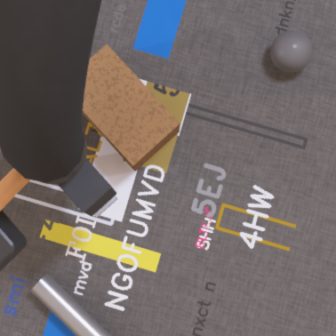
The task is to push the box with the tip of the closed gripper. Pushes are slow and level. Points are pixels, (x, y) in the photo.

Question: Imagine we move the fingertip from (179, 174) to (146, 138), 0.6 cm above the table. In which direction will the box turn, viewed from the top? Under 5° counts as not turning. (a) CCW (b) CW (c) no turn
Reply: c
